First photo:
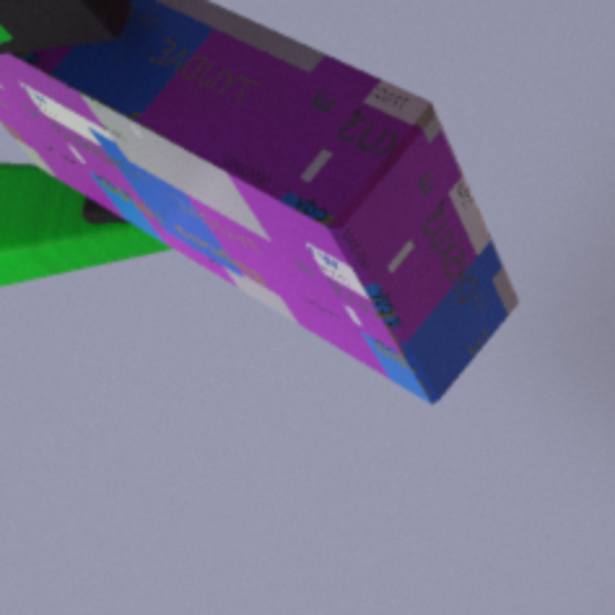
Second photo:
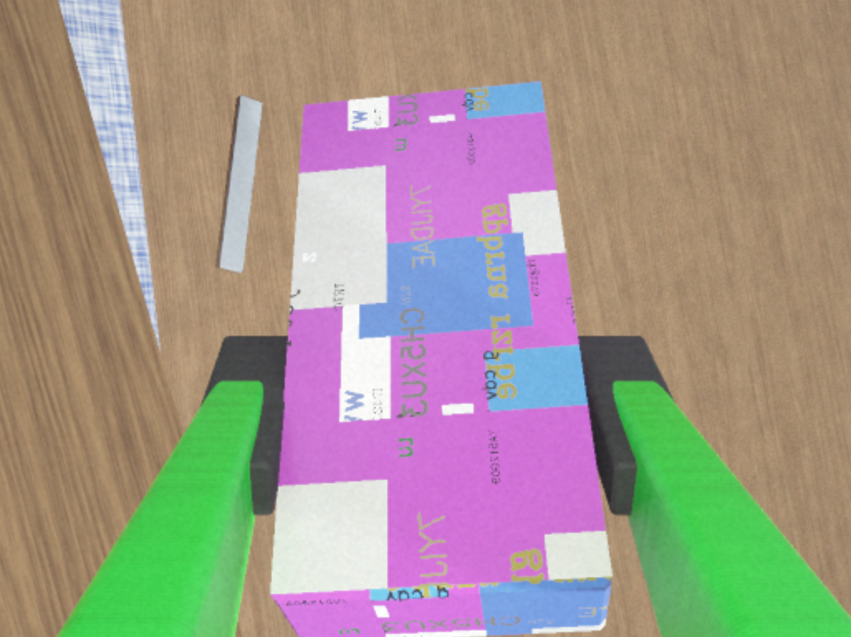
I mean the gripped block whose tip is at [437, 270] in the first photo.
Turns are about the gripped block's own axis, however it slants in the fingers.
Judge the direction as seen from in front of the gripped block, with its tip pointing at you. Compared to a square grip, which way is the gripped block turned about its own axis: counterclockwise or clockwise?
clockwise
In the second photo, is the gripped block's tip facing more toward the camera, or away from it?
away
